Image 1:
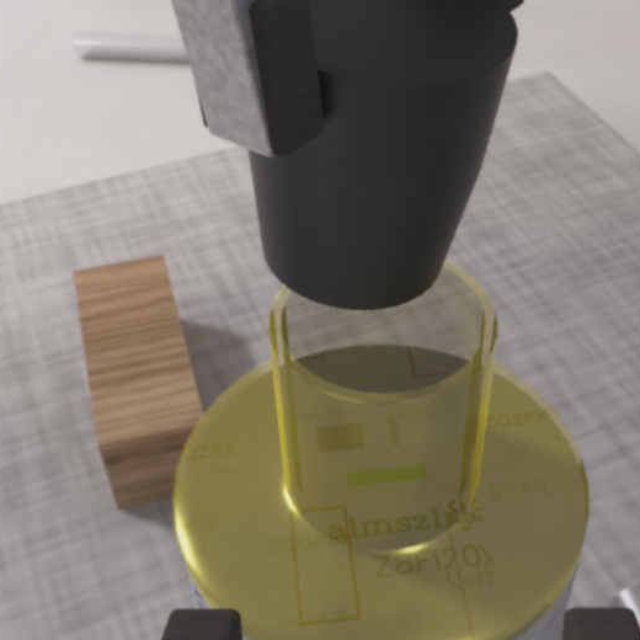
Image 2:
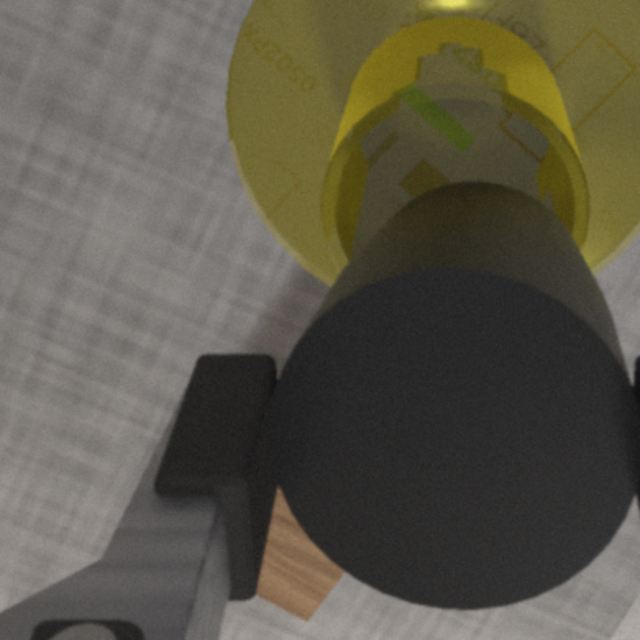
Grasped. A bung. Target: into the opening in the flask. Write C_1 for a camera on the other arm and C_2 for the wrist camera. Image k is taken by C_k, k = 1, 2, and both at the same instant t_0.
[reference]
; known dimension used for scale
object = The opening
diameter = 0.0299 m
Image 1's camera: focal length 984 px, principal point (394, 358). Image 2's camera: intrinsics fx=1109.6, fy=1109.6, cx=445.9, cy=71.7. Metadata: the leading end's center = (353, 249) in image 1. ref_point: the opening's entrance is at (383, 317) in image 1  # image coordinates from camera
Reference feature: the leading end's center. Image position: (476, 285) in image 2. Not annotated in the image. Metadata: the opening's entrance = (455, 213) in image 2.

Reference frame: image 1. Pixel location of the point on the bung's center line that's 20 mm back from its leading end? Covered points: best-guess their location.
(368, 122)

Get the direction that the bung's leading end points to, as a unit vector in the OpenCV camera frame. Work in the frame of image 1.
[-0.12, 0.70, 0.70]

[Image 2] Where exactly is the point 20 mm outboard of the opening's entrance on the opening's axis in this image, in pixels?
(455, 287)

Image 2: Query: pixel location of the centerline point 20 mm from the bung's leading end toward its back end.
(464, 366)

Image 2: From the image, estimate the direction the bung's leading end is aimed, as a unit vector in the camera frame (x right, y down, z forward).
[0.08, -0.20, 0.98]

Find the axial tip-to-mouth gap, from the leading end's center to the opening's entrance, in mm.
13

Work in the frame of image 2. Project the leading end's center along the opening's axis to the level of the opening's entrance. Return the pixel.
(474, 239)

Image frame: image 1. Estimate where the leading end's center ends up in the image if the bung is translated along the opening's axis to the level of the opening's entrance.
(354, 316)

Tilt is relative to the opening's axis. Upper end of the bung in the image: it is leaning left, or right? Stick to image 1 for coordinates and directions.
right

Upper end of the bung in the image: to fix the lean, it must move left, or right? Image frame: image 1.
left

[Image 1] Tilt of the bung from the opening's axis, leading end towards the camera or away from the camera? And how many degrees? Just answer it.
1 degree towards

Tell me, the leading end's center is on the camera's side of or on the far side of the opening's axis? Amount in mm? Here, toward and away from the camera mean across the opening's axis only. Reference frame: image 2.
4 mm to the far side

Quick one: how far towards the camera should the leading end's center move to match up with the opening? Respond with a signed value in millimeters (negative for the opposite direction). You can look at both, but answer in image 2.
4
